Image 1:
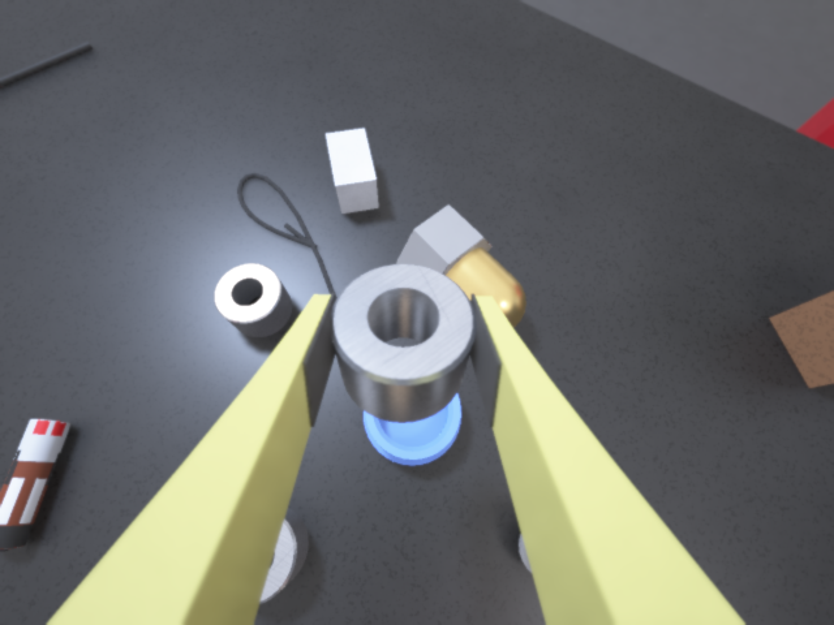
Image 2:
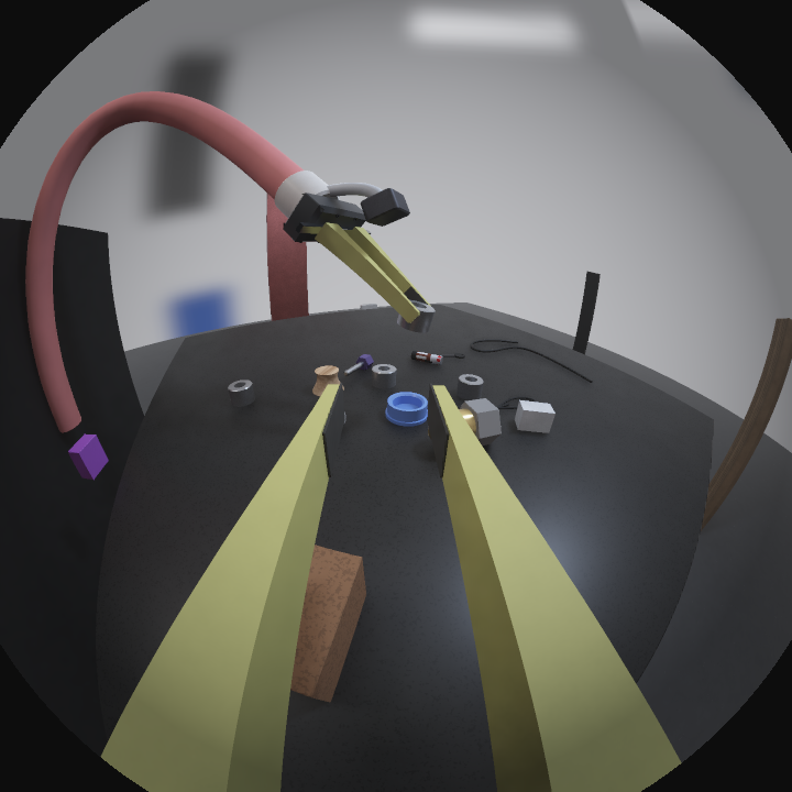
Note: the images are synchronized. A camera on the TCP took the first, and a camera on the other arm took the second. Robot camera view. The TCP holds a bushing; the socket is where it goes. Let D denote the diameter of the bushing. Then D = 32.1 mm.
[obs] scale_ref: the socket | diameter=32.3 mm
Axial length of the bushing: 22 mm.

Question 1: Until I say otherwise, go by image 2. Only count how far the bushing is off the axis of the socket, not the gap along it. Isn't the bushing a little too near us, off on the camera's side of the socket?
No
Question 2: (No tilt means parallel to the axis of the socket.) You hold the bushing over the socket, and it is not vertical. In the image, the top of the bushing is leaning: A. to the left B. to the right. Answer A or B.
B
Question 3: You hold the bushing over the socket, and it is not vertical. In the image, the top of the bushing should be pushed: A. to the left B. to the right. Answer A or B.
A
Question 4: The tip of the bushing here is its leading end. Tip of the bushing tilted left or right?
Left
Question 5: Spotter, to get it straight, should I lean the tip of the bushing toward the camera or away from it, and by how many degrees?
Toward the camera, 5°
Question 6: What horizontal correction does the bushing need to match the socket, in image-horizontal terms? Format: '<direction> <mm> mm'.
left 1 mm
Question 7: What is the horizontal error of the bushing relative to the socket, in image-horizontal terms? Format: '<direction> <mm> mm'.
right 1 mm
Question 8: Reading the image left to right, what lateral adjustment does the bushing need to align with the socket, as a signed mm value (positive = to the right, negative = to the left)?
-1 mm
